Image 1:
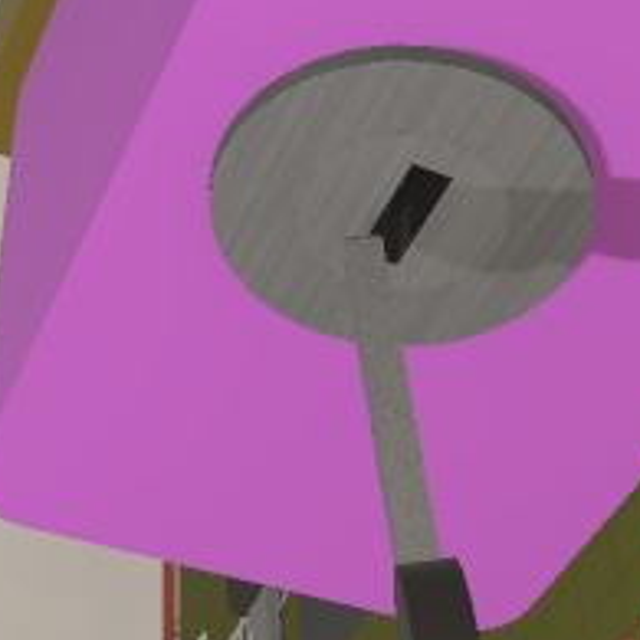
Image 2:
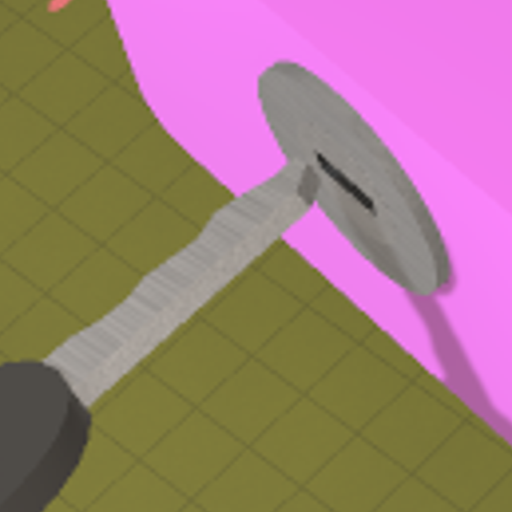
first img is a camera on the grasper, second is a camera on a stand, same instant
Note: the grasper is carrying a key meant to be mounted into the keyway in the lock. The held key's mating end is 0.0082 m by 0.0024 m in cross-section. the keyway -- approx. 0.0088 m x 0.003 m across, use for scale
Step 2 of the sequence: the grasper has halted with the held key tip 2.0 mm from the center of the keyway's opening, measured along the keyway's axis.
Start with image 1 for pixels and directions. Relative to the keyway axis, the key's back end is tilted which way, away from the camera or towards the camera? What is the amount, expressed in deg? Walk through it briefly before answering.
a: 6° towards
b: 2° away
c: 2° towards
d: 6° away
If it were straight, the key would be seen about 44° from end-on
It's seen about 46° from end-on
Its back end leans 46 - 44 = 2° away from the camera, so its tip points towards the camera
Answer: b
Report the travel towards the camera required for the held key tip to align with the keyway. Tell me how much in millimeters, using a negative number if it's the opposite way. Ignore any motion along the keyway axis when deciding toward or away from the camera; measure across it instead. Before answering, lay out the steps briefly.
Image 1: tip at [360, 249], keyway at [404, 215]
Image 2: tip at [309, 168], keyway at [346, 183]
Let g be the gap along the axis, d the offset away from image 1's camera, and s the offset to the right in image 1
s ≈ -3.0 mm
In image 1 it looks 2.1 mm out along the axis: 0.68 g + 0.73 d + 0.01 s = 2.1
In image 2 it looks 1.8 mm out along the axis: 0.97 g + 0.23 d + 0.12 s = 1.8
Solving: g = 2.0 mm, d = 1.1 mm
Answer: +1.1
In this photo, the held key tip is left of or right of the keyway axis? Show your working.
Tip at [360, 249], keyway at [404, 215]
Gap along the axis ≈ 2.0 mm
Pushed straight in, it lands at [360, 228]
Its miss has a component of 44.9 px left
Scale that way ≈ 14.96 px/mm
Offset = 44.9 / 14.96 = 3.0 mm
Answer: Left
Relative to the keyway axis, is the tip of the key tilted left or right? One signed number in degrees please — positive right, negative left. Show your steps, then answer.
Tip at [360, 249]
30 mm back along its center line: [426, 621]
If it were straight, that would be at [372, 614]
The difference has a component of 54.1 px right
At about 17.28 px/mm, that's 54.1 / 17.28 = 3.1 mm
Its back end leans asin(3.1 / 30) = 6° that way, so its tip points left
Answer: -6
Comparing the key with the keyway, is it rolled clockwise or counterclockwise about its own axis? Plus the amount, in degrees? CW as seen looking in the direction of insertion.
Counterclockwise, 27°
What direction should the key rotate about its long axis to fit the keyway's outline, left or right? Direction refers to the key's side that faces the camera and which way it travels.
Right
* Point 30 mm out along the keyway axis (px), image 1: [422, 573]
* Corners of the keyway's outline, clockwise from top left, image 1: [412, 162], [453, 177], [397, 265], [357, 251]
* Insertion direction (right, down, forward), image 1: [-0.10, -0.81, 0.58]
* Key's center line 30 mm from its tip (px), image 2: [55, 392]
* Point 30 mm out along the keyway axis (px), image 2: [81, 385]
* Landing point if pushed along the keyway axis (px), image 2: [326, 155]
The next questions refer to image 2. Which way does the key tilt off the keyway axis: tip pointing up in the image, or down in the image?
Up
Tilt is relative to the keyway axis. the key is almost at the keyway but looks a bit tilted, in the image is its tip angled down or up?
its tip is angled up.
